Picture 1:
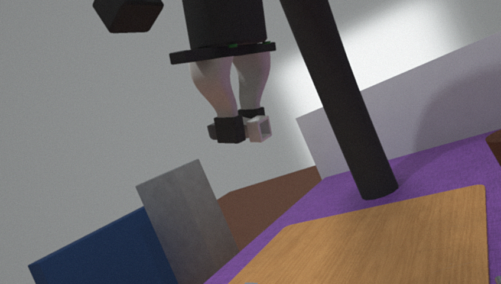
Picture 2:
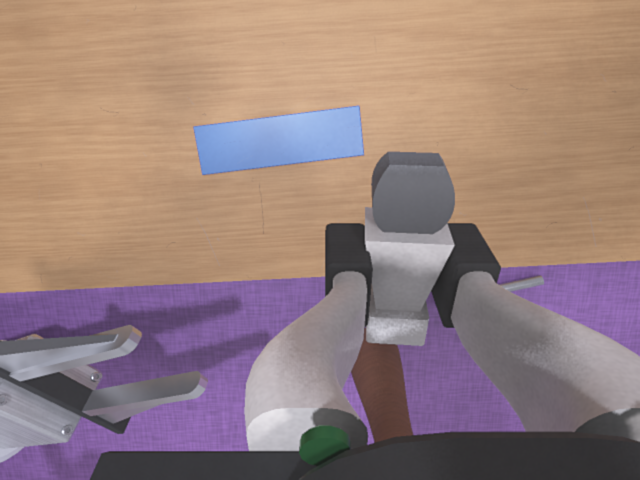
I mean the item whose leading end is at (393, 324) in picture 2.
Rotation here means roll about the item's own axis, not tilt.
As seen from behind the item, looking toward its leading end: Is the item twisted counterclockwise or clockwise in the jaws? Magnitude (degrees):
Clockwise, 4.8 degrees

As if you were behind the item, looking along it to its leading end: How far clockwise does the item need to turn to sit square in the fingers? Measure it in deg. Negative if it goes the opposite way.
-4.8

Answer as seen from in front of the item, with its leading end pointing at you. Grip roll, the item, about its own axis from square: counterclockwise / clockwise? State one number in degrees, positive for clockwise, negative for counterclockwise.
-4.8
